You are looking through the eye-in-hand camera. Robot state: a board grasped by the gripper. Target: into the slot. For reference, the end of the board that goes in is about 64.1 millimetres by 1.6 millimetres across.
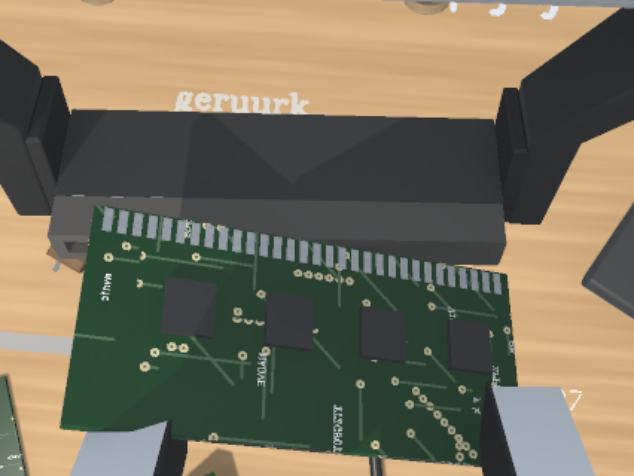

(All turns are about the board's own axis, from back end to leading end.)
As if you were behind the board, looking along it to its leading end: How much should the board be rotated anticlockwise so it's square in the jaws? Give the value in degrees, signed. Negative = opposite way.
18
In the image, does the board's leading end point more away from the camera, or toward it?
away
